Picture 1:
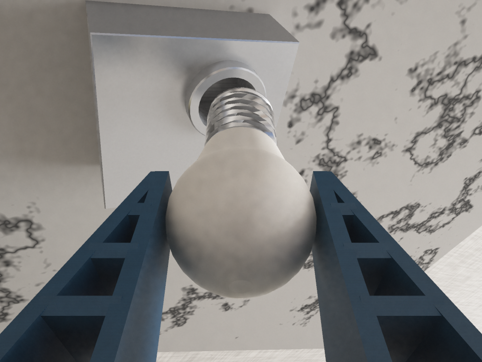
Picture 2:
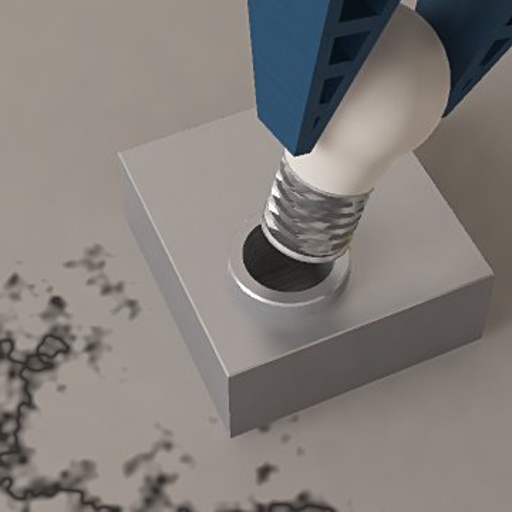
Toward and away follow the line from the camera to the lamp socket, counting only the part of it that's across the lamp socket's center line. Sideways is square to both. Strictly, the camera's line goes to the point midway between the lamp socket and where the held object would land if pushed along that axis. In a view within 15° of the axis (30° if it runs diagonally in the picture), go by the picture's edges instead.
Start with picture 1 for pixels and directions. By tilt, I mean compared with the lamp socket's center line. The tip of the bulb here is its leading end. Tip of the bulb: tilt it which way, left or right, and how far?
17° to the left

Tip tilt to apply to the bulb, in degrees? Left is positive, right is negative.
+17°

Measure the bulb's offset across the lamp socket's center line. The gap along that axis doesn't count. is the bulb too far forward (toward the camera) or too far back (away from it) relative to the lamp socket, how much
too far forward, 3.8 mm

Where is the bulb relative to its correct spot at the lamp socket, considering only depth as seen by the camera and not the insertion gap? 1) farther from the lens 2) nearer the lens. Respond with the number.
2

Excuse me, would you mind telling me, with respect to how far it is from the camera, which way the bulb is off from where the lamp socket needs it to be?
Too near the camera

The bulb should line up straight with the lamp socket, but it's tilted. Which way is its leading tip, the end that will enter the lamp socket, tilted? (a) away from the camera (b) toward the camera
a

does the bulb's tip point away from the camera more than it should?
yes
